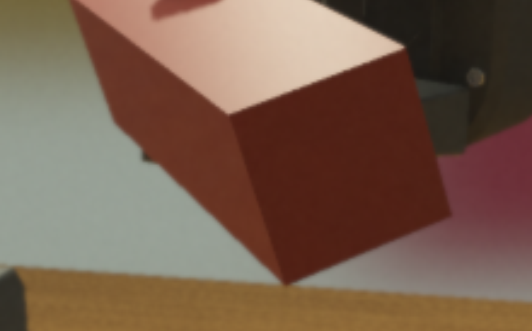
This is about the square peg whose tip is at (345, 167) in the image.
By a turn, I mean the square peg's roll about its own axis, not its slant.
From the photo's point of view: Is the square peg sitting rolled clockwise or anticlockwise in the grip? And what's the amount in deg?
anticlockwise, 19°
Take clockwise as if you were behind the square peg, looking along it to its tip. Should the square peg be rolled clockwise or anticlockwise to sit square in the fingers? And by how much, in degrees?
anticlockwise, 19°
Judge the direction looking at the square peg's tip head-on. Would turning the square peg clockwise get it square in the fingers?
yes
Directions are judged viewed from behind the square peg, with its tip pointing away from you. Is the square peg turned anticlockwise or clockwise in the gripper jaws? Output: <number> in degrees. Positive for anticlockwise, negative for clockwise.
-19
